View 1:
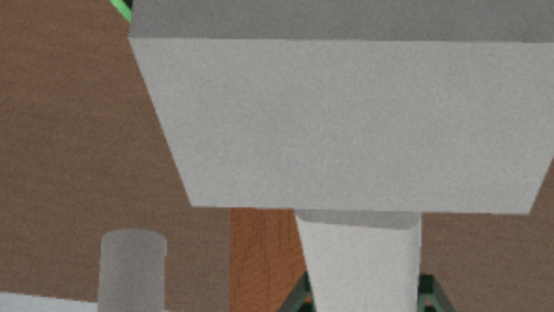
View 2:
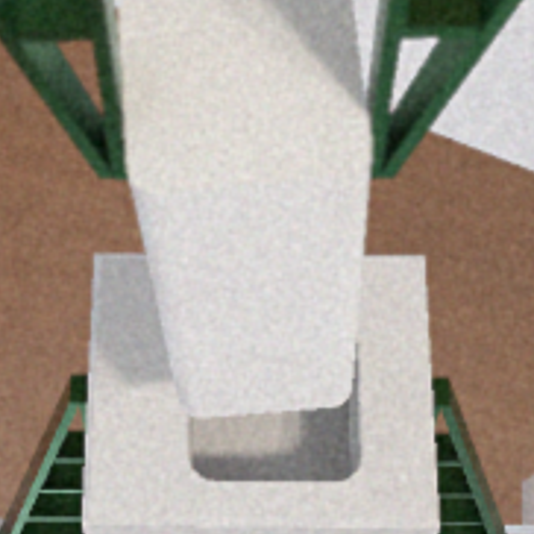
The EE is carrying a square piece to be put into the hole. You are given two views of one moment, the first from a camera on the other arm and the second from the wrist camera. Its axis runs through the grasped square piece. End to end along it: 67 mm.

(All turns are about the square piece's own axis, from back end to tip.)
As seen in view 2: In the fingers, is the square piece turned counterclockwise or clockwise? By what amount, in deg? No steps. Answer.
5 degrees counterclockwise

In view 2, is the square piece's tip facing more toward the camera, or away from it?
Away

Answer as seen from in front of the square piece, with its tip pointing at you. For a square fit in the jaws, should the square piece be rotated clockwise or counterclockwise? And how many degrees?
5 degrees counterclockwise

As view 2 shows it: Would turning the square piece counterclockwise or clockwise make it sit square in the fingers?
Clockwise

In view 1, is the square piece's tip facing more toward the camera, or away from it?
Toward

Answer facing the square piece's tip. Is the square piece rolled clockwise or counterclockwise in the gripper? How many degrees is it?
5 degrees clockwise
